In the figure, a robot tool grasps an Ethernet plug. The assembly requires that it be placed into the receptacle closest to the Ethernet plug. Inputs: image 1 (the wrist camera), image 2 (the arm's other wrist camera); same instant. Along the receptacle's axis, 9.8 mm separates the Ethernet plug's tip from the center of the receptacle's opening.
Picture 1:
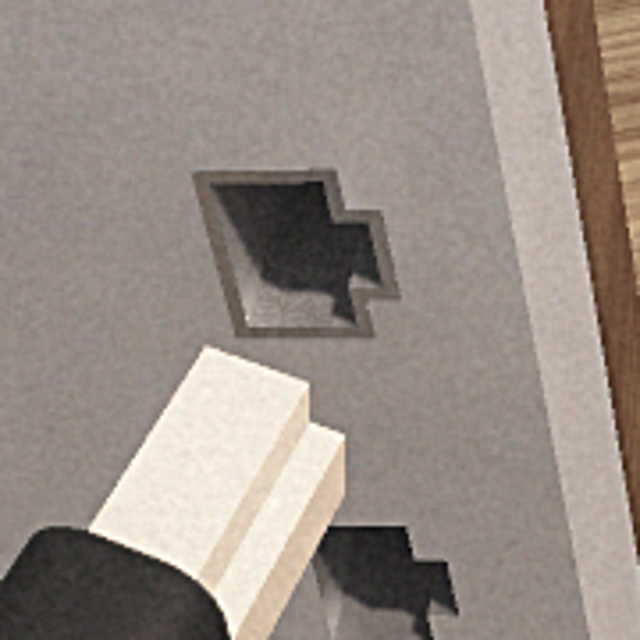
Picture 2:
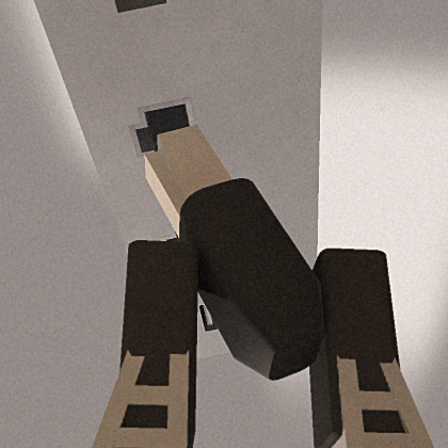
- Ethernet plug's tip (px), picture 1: [261, 429]
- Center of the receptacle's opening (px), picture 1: [284, 255]
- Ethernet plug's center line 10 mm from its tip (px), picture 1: [181, 565]
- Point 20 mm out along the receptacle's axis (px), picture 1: [214, 528]
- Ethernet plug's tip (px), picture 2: [176, 156]
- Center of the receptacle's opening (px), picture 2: [170, 134]
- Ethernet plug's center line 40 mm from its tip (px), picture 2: [293, 351]
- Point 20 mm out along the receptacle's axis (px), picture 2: [187, 220]
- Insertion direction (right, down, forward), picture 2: [-0.18, -0.82, 0.54]
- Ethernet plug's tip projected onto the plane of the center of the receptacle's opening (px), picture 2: [168, 116]
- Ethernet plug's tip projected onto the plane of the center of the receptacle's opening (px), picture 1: [292, 303]
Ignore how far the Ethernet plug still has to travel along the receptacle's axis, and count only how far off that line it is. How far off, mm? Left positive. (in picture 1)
-1.2 mm
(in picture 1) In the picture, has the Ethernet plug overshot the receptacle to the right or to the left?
It has overshot to the right.
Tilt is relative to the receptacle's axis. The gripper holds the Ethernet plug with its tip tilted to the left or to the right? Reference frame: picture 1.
The tip is tilted to the right.
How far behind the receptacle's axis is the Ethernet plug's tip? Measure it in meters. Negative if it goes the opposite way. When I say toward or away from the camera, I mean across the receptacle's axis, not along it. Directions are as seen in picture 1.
+0.0039
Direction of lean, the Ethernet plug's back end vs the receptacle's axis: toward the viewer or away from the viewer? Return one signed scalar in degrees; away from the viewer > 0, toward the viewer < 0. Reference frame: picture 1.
+3.9
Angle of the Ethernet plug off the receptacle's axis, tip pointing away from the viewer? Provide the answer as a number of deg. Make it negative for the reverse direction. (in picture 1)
-3.9
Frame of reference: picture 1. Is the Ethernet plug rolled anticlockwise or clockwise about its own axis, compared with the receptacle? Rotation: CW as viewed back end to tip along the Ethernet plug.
Clockwise
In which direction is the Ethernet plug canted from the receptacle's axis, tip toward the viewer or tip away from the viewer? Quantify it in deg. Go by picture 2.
Toward, 1.3°
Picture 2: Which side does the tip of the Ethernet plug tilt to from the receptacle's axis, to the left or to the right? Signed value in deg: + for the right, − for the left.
-14.9
